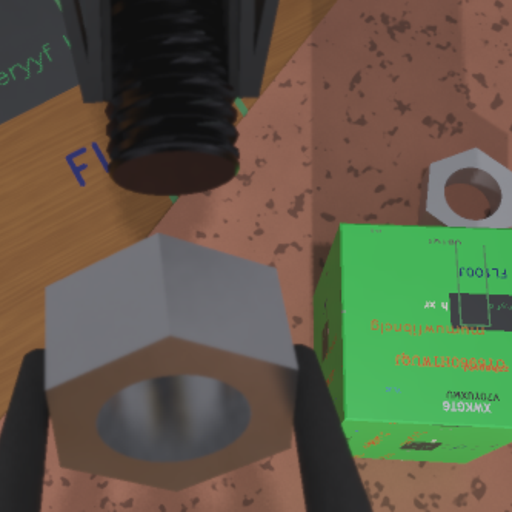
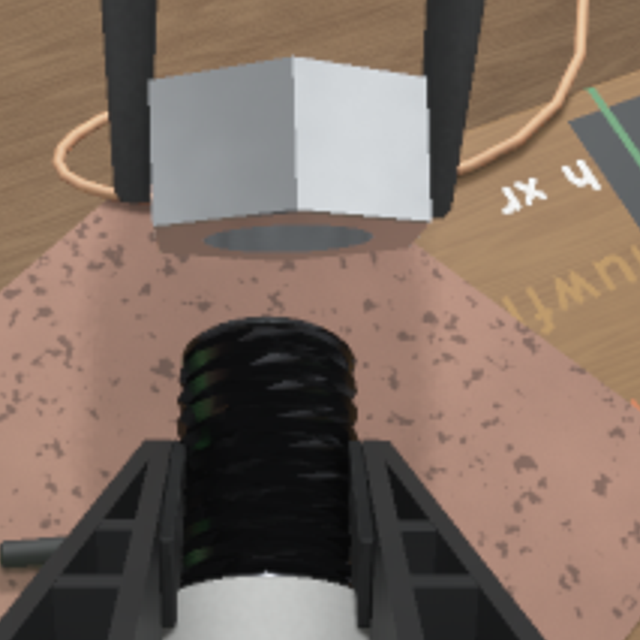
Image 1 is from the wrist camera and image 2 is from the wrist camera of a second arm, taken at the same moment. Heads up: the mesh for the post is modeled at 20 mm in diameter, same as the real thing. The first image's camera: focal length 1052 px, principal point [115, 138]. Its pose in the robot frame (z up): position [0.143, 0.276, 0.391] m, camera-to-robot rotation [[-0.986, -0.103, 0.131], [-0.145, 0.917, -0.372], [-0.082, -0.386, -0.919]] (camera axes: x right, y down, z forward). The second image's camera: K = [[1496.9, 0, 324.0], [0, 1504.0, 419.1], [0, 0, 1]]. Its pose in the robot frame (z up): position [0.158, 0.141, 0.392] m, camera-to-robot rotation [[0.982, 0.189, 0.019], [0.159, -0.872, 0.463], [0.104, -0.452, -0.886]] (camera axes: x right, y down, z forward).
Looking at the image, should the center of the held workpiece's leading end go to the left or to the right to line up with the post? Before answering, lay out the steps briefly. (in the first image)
Leading end at [162, 317], post at [174, 174]
Gap along the axis ≈ 19.7 mm
Pushed straight on, it lands at [156, 189]
Its miss has a component of 18.3 px to the left
Scale that way ≈ 6.72 px/mm
Offset = 18.3 / 6.72 = 2.7 mm
=> Right
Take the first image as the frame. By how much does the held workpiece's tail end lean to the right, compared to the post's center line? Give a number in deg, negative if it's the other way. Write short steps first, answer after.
Leading end at [162, 317]
10 mm back along its center line: [168, 376]
If it were straight, that would be at [165, 388]
The difference has a component of 3.8 px to the right
At about 7.21 px/mm, that's 3.8 / 7.21 = 0.5 mm
Its tail end leans asin(0.5 / 10) = 3° that way, so its leading end points to the left
=> 3
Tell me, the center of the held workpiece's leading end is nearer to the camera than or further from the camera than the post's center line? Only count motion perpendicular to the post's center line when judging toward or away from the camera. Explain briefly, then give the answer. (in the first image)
The first image: leading end at [162, 317], post at [174, 174]
The second image: leading end at [288, 239], post at [267, 358]
Let g be the gap along the axis, d the offset away from the first image's camera, and s the offset to the right in the first image
s ≈ -2.7 mm
In the first image it looks 20.4 mm out along the axis: 0.93 g + 0.36 d = 20.4
In the second image it looks 14.3 mm out along the axis: 0.87 g - 0.49 d + 0.02 s = 14.3
Solving: g = 19.7 mm, d = 5.7 mm
=> Further
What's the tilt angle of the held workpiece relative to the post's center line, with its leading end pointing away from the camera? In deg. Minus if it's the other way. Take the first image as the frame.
24
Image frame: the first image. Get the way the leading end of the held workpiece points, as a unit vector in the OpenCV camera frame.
[-0.05, -0.67, 0.74]
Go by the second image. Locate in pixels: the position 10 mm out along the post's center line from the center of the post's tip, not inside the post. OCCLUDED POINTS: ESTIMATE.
[268, 281]
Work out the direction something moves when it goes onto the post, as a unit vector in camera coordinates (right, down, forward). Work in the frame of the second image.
[0.01, 0.89, -0.45]
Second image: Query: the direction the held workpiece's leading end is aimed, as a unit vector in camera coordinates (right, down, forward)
[0.03, 1.00, -0.04]
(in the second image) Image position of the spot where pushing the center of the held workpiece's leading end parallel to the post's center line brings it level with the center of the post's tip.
[289, 383]
